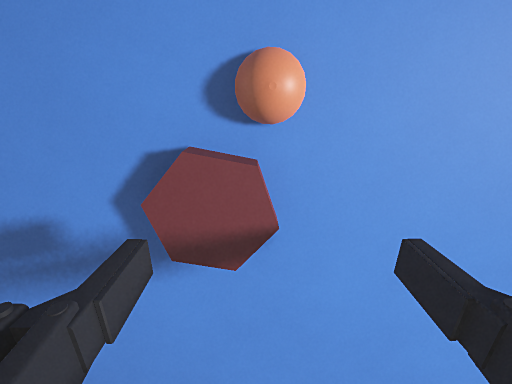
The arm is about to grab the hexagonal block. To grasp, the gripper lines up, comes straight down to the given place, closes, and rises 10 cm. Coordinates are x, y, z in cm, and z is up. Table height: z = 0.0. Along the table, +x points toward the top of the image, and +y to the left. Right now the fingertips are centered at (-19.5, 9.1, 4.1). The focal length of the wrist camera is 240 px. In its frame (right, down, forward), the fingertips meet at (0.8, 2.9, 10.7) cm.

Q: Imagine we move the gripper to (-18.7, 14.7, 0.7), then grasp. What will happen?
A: A finger hits the hexagonal block on the way in.

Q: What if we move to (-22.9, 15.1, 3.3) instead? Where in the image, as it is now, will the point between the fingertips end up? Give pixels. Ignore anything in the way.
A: (157, 301)

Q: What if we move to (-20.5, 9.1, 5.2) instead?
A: (276, 291)

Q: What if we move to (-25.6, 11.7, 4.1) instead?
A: (222, 351)

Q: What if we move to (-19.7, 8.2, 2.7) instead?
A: (289, 242)

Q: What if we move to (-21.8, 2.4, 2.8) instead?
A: (396, 274)

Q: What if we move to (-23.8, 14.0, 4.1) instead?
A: (176, 327)
